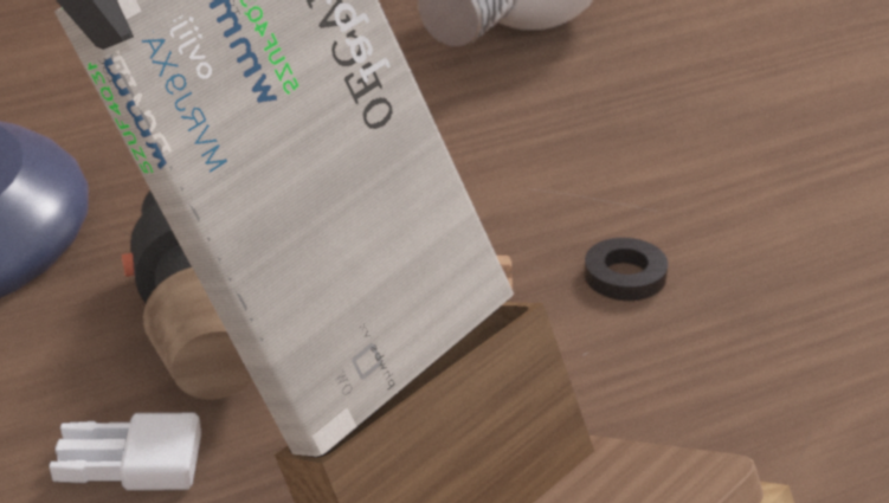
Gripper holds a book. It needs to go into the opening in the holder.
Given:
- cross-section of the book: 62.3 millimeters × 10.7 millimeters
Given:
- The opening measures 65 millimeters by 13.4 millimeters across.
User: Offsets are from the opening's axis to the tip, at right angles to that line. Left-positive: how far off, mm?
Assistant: 0.9 mm
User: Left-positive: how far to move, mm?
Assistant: -0.9 mm
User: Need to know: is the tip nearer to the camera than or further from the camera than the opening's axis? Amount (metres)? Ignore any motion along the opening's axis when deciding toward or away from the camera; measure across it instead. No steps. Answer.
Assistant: nearer, 0.0032 m
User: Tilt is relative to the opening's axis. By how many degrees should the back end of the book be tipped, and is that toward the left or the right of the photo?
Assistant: 5.1°, toward the right.
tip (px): [407, 369]
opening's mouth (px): [414, 375]
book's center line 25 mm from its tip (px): [356, 267]
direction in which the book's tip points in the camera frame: [0.42, 0.86, 0.30]
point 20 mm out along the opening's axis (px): [382, 292]
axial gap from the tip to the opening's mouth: 0.0030 m
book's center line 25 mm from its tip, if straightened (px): [366, 263]
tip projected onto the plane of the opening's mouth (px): [412, 382]
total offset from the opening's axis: 0.0033 m
